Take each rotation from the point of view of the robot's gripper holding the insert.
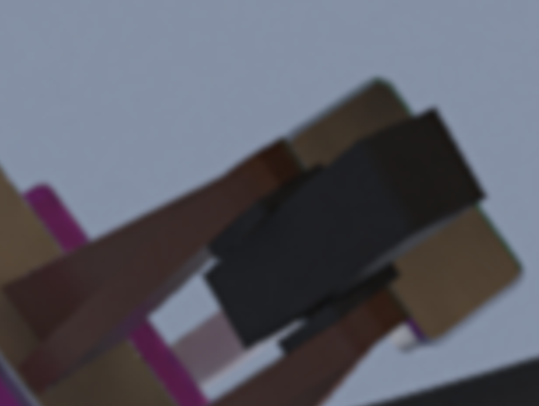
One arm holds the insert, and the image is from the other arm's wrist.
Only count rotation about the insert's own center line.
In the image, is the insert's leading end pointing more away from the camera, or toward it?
toward

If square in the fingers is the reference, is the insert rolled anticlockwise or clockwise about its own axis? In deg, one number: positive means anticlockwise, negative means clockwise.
6
